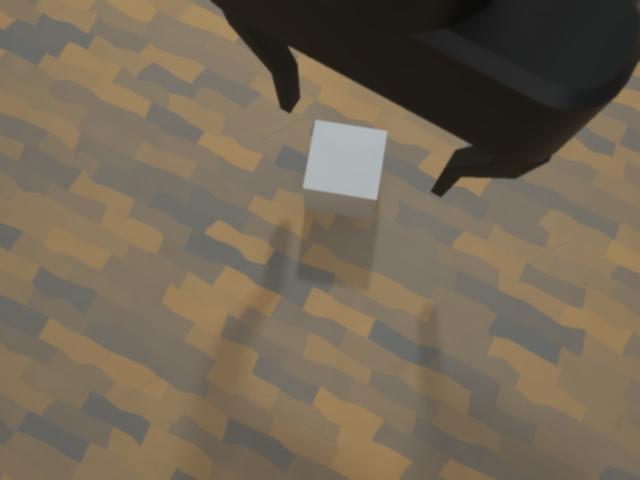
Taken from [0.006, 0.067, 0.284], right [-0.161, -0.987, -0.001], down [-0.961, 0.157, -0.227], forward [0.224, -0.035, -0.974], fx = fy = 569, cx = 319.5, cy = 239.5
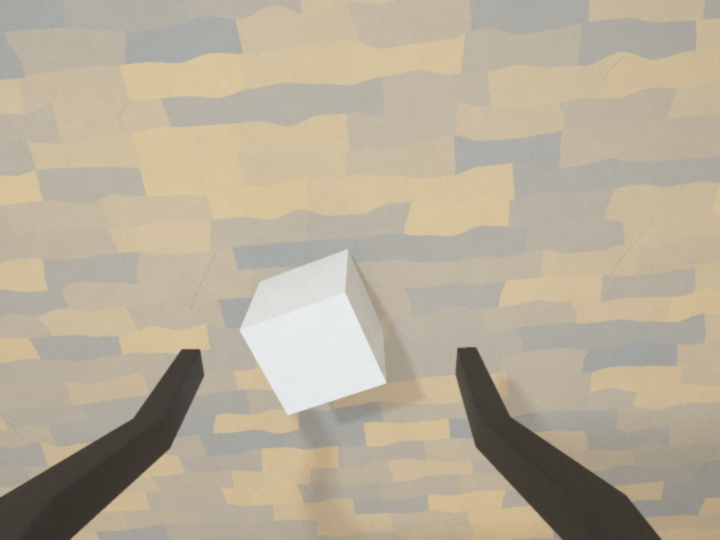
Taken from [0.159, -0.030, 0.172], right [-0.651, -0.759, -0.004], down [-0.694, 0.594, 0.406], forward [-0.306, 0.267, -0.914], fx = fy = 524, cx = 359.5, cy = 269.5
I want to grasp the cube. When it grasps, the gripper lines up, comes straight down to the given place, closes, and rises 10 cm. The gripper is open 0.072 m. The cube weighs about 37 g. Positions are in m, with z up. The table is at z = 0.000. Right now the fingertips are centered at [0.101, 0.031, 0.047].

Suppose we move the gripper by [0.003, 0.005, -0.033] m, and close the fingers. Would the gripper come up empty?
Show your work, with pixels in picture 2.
Open fingertips: [211, 310] and [422, 309]
Their height above the table: 0.014 m
Way in: clear.
The fingers overlap it by 0.021 m from their tips.
Width at the pads: 0.039 m
Once gripped, the pads press on it about 20° from head-on.
Weight: about 37 g
Center of mass: [318, 329], 0.006 m horizontally from the middle of where it's gripped
The pads can hold that.
Answer: No
